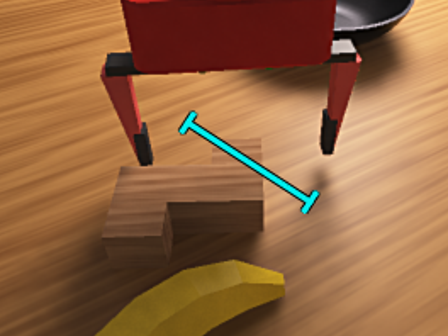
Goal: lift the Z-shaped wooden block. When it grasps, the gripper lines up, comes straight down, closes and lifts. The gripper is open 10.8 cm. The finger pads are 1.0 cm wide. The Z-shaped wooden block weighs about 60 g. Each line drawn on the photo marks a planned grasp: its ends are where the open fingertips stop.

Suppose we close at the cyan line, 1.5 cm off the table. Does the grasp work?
No.
